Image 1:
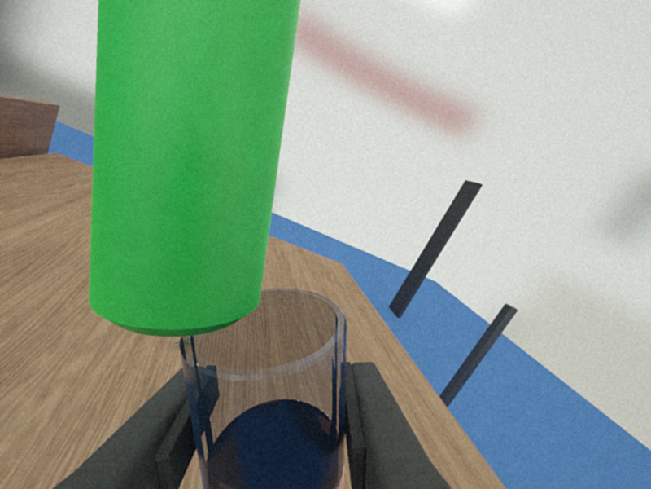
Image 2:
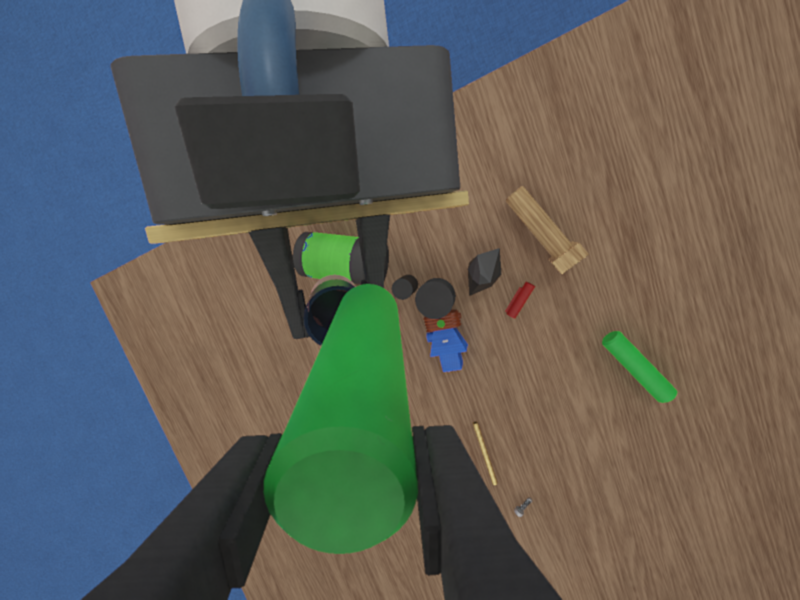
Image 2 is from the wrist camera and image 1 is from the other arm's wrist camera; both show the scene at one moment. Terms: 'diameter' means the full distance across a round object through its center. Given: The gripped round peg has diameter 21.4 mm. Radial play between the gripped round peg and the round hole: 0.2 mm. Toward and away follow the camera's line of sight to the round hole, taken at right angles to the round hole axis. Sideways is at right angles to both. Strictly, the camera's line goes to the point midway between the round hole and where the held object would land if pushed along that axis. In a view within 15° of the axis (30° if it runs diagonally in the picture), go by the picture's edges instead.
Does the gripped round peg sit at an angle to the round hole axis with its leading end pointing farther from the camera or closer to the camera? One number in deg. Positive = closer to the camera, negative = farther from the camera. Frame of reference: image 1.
2
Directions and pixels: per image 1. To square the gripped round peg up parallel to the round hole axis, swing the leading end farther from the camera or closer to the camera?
Farther
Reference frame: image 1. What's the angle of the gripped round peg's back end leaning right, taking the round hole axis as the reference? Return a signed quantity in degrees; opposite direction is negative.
11
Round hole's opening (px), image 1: (267, 320)
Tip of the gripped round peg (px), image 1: (183, 306)
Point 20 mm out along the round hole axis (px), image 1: (258, 189)
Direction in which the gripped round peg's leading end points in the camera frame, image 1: [-0.17, 0.97, 0.16]
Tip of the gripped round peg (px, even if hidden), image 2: (368, 310)
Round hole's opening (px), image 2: (337, 318)
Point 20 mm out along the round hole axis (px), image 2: (339, 331)
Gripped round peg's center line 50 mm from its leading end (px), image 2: (359, 376)
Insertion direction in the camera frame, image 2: [-0.20, -0.15, 0.97]
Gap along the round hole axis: 3.5 mm
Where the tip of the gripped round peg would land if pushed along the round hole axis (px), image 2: (367, 309)
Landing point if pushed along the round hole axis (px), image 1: (186, 327)
